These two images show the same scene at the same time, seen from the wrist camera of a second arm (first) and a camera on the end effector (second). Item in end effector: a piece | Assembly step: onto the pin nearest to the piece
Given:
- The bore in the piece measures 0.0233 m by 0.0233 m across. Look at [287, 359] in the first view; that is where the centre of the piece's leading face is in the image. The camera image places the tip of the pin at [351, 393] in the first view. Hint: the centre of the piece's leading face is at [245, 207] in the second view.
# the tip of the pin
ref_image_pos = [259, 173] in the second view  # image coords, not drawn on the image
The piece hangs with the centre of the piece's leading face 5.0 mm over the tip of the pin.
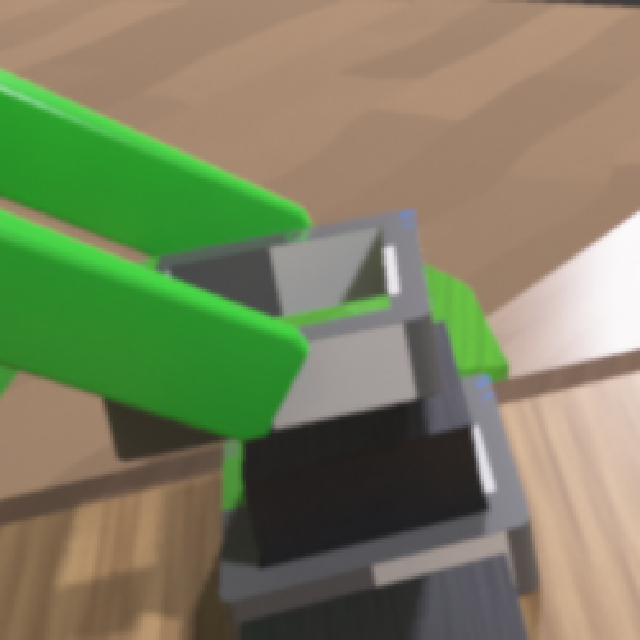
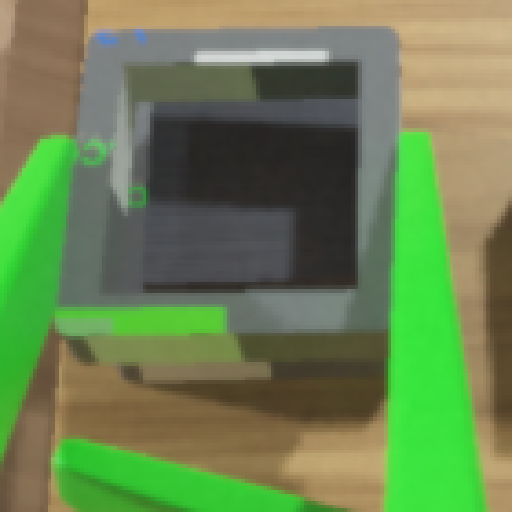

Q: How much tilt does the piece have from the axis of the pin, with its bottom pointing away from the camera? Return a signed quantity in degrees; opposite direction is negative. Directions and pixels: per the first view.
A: -4

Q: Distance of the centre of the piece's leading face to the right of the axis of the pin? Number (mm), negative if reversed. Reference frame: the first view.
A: -5.7

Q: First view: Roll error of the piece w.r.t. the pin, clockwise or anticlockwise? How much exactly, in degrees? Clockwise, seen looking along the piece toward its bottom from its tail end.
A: clockwise, 2°

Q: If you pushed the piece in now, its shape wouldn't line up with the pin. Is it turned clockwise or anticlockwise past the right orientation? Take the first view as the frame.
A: It's turned clockwise past it.

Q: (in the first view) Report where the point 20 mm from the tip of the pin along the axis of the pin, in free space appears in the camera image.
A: [317, 223]

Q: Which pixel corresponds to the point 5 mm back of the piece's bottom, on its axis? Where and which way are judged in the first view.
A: [278, 316]

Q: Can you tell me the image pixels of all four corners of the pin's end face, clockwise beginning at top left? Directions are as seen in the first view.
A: [242, 365], [444, 319], [472, 423], [241, 479]

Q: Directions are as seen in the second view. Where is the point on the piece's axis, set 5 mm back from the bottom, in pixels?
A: [239, 187]

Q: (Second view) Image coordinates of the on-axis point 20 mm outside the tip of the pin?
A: [251, 85]

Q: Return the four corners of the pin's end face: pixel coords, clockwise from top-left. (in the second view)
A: [152, 76], [367, 72], [373, 277], [141, 283]

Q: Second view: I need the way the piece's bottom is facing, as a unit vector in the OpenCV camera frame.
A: [0.01, 0.55, 0.83]

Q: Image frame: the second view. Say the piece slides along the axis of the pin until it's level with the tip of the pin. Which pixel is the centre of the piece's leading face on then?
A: [247, 226]

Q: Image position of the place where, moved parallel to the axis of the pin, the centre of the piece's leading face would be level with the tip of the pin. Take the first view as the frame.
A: [296, 400]

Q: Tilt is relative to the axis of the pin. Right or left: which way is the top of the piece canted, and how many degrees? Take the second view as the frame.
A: Left, 4 degrees
